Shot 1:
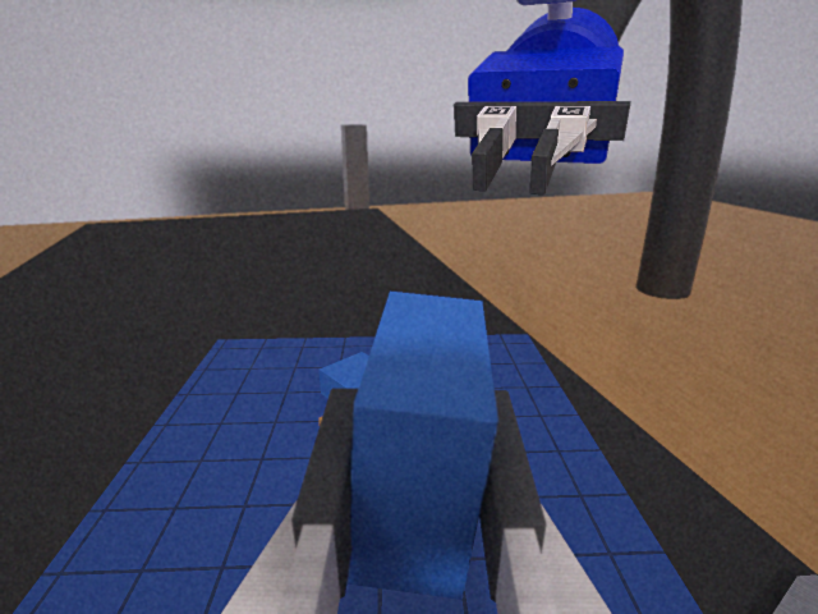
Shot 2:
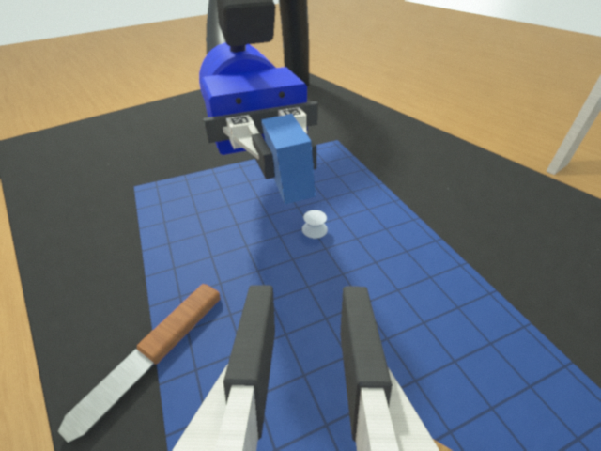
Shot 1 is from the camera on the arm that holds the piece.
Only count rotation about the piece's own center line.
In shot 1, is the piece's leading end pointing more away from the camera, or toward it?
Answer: Away
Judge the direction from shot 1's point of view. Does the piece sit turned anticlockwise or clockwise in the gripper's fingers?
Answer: Clockwise
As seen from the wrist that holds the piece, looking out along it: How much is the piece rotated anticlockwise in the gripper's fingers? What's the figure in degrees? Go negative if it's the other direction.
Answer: -5
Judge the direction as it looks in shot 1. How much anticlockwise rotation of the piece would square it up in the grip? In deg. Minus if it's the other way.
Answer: 5
